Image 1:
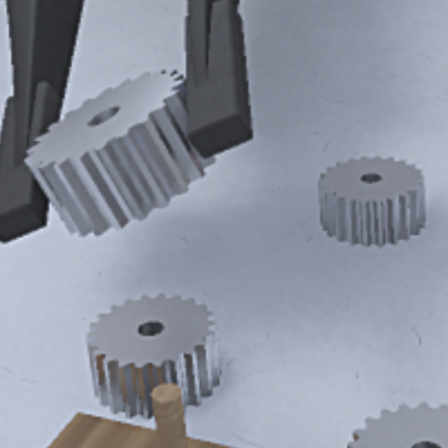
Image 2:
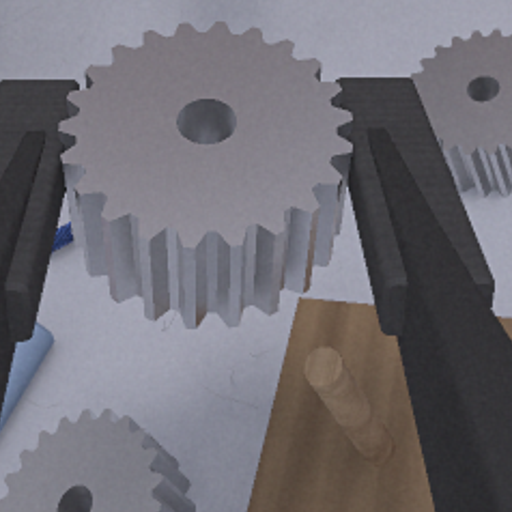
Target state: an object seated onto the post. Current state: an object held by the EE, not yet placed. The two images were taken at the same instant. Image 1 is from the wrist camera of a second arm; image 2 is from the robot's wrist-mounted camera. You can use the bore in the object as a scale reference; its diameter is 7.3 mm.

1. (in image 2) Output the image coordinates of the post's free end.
[323, 366]
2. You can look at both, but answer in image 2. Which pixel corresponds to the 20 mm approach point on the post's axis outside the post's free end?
[283, 307]
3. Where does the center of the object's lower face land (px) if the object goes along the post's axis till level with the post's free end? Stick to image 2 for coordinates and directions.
[321, 371]
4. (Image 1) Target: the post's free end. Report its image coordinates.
[166, 392]
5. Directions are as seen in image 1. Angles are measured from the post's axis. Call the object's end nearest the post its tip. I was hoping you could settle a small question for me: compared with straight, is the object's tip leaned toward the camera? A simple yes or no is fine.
Yes
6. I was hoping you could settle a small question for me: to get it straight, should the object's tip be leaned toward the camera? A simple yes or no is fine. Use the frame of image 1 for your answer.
No
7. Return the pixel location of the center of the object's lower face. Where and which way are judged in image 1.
[142, 183]
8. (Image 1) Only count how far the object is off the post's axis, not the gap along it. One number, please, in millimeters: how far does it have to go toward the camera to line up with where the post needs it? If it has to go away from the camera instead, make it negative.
+0.7 mm
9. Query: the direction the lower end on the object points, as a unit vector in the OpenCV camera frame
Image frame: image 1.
[0.45, 0.84, 0.29]
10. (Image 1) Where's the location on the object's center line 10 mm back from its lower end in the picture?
[118, 142]
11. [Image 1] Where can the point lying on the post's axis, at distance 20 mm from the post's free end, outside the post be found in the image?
[156, 313]
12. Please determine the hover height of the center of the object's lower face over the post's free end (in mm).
50.1
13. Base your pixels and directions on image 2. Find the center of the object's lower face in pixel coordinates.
[207, 203]
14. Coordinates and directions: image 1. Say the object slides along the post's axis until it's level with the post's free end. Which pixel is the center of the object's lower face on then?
[168, 390]
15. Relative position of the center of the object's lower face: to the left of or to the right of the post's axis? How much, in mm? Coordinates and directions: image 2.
0.3 mm left
